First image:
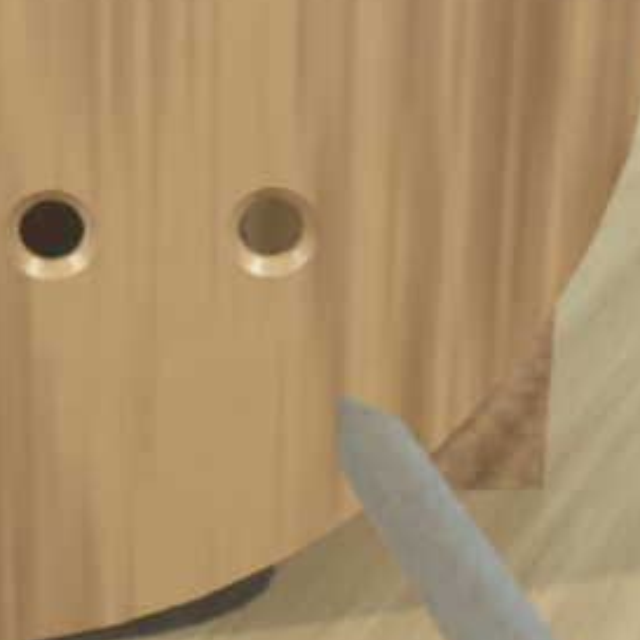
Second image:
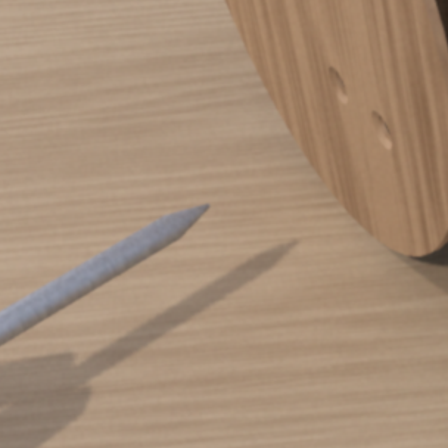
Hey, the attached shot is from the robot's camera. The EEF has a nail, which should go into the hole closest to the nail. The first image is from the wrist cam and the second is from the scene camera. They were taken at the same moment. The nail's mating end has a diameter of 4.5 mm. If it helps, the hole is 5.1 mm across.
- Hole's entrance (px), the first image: x=272, y=232
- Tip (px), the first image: x=338, y=397
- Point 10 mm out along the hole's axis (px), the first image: x=286, y=278
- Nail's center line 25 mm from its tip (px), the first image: x=488, y=622
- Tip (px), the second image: x=209, y=205
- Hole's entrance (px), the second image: x=381, y=130
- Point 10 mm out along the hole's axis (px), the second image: x=328, y=152
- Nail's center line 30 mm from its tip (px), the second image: x=37, y=306
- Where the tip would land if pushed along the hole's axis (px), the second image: x=383, y=130
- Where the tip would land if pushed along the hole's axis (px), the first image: x=284, y=225
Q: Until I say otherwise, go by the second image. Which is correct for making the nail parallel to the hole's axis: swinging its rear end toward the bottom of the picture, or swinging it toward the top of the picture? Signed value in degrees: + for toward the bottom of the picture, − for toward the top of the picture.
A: -7.3
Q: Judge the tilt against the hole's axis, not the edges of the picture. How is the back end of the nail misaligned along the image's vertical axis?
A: Tilted down
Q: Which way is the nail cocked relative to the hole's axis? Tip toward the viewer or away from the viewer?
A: Away
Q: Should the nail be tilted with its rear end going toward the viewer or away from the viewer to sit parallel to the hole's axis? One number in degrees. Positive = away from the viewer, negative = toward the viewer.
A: 6.0
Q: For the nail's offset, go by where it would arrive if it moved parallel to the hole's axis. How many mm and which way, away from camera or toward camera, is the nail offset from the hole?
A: 1 mm toward the camera.
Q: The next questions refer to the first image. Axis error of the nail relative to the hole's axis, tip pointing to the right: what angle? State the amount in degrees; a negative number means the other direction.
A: -8.2
